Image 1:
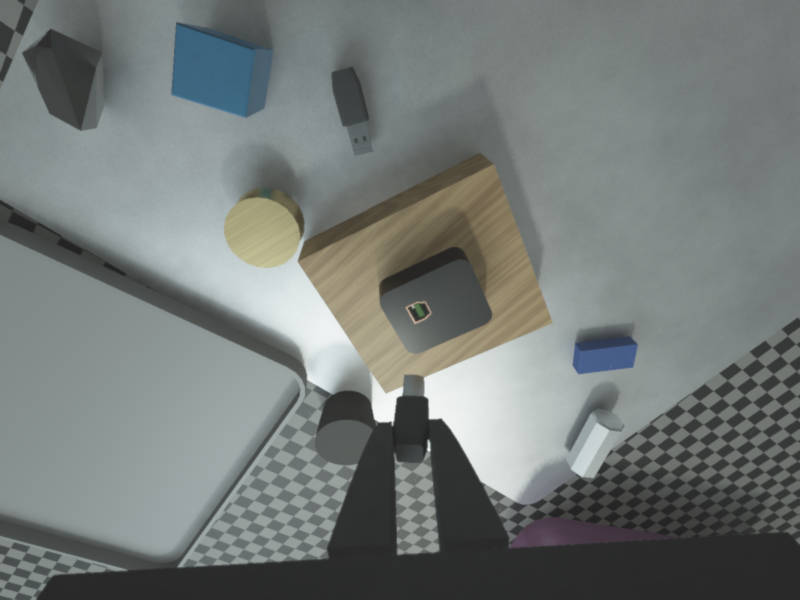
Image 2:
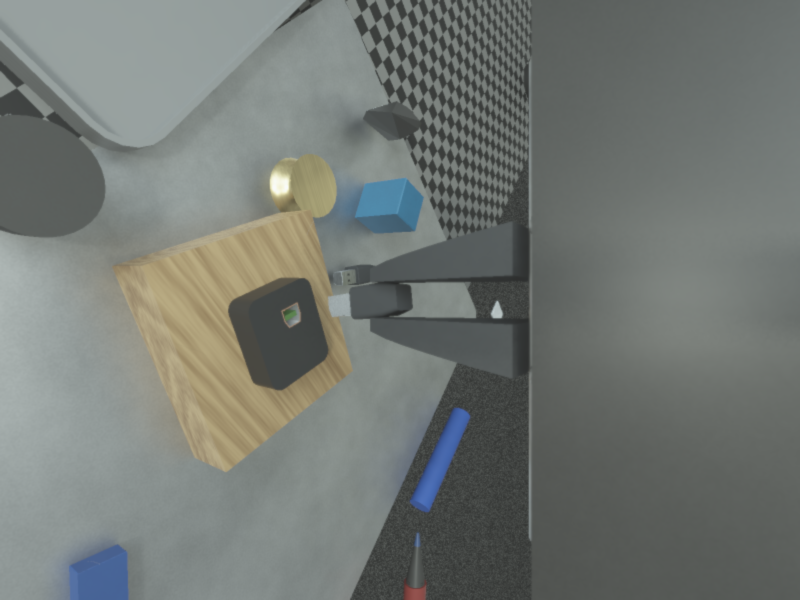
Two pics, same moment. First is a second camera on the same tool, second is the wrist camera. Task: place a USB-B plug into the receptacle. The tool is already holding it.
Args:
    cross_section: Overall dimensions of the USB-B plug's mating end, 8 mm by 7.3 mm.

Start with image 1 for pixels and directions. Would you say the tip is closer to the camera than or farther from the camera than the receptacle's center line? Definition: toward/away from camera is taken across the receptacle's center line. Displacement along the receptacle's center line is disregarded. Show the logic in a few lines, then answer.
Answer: Image 1: tip at (414, 382), receptacle at (419, 311)
Image 2: tip at (336, 306), receptacle at (292, 315)
Let g be the gap along the axis, d the offset away from image 1's camera, and s the offset to the right in image 1
s ≈ -6.7 mm
In image 1 it looks 24.9 mm out along the axis: 0.51 g + 0.86 d + 0.03 s = 24.9
In image 2 it looks 15.3 mm out along the axis: 0.66 g - 0.74 d + 0.16 s = 15.3
Solving: g = 34.6 mm, d = 8.7 mm
So: Farther
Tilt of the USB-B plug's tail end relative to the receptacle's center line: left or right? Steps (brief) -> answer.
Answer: Tip at (414, 382)
30 mm back along its center line: (409, 449)
If it were straight, that would be at (424, 445)
The difference has a component of 15.2 px left
At about 3.27 px/mm, that's 15.2 / 3.27 = 4.6 mm
Its tail end leans asin(4.6 / 30) = 9° that way, so its tip points right
So: Left
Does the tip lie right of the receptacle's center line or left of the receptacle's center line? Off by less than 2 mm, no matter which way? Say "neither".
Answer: Left
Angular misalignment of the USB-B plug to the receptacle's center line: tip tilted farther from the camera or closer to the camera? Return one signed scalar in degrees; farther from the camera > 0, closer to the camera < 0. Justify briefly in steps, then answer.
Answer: If it were straight, the USB-B plug would be seen about 40° from end-on
It's seen about 43° from end-on
Its tail end leans 43 - 40 = 3° farther from the camera, so its tip points closer to the camera
So: -3
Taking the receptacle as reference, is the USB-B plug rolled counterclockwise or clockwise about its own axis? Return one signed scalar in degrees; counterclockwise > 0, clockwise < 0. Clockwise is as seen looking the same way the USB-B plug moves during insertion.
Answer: -23
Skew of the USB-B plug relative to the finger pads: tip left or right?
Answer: Right
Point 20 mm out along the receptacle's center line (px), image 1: (424, 337)
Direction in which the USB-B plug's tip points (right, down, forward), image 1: [0.08, -0.53, 0.84]
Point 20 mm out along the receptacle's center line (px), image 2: (325, 318)
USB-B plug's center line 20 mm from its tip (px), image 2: (377, 301)
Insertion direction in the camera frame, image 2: [-0.81, -0.04, 0.58]
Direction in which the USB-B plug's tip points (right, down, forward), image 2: [-0.78, 0.11, 0.62]
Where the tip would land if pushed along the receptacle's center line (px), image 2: (275, 302)
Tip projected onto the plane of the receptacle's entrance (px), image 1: (407, 330)
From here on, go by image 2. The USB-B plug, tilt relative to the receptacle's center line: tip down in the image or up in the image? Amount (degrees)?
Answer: 8 degrees down
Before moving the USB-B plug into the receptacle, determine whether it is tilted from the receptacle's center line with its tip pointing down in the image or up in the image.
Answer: Down
